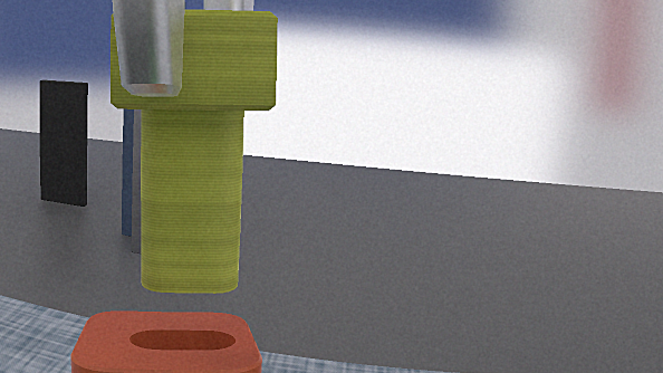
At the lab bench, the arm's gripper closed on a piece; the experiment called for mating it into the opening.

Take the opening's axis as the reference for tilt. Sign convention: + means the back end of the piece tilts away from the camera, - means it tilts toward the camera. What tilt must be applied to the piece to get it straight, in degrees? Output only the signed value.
+9
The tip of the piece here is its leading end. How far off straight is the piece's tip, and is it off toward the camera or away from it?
9°, away from the camera
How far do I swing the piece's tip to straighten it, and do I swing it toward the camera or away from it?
9°, toward the camera
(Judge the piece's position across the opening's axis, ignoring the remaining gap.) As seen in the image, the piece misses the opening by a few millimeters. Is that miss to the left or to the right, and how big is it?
To the right, 1 mm
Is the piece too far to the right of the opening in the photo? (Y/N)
Y
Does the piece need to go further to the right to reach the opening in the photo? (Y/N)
N
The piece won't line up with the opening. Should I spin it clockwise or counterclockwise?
Spin it 2° counterclockwise.
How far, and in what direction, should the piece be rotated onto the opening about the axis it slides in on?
2 degrees counterclockwise
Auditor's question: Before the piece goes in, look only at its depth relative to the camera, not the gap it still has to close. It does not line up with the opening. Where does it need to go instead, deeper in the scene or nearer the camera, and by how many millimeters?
Deeper in the scene, 2 mm
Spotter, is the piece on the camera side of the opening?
Yes
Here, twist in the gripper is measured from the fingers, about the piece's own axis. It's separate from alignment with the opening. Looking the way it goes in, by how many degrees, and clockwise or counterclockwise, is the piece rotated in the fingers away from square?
It's rotated 20° counterclockwise away from square.
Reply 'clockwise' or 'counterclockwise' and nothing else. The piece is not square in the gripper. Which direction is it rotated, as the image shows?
counterclockwise
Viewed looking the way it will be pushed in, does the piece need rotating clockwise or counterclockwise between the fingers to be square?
clockwise
